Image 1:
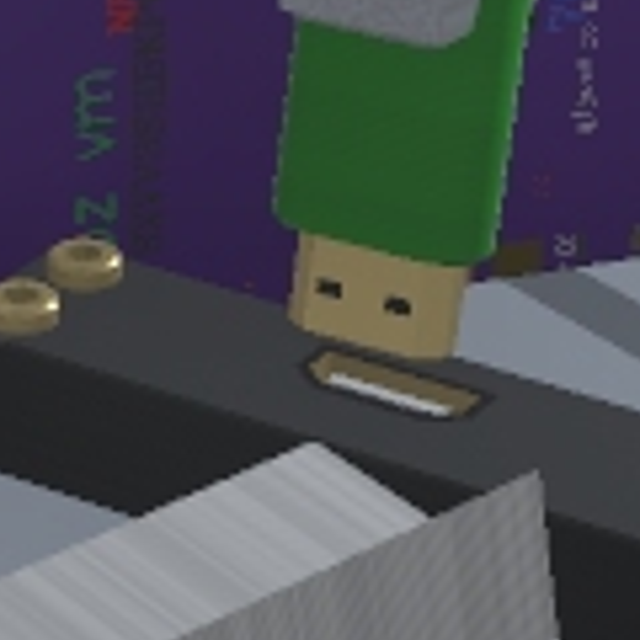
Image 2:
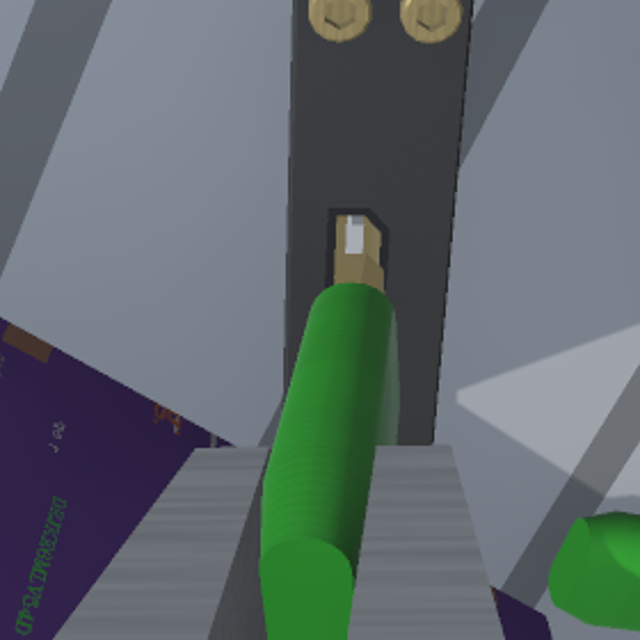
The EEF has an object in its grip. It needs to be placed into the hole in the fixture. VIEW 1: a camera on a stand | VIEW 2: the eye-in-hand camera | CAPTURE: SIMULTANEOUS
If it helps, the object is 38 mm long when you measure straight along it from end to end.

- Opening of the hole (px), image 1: (389, 386)
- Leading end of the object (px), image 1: (367, 339)
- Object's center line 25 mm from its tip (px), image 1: (407, 49)
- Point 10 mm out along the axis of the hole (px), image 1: (393, 279)
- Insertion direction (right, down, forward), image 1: [-0.01, 0.90, 0.43]
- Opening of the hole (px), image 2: (356, 270)
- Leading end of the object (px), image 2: (366, 305)
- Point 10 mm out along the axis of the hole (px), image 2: (362, 323)
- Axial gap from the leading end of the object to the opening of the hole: 4 mm
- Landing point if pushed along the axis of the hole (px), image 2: (363, 282)
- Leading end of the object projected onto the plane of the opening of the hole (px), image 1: (365, 385)

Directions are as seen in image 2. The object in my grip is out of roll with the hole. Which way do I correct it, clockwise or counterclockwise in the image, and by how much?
Clockwise, by 6°.

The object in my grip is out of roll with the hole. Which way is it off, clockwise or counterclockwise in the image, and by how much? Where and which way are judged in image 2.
Counterclockwise, by 6°.

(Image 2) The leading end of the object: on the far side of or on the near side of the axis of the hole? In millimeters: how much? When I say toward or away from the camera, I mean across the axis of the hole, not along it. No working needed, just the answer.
Far side, 2 mm

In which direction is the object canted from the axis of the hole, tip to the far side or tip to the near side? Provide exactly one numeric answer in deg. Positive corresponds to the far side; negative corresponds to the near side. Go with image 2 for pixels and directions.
2

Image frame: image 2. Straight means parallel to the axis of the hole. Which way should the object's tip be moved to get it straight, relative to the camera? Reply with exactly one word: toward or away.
toward

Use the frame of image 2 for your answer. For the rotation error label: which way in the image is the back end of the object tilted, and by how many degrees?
Left, 11°

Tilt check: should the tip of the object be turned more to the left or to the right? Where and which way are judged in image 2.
left
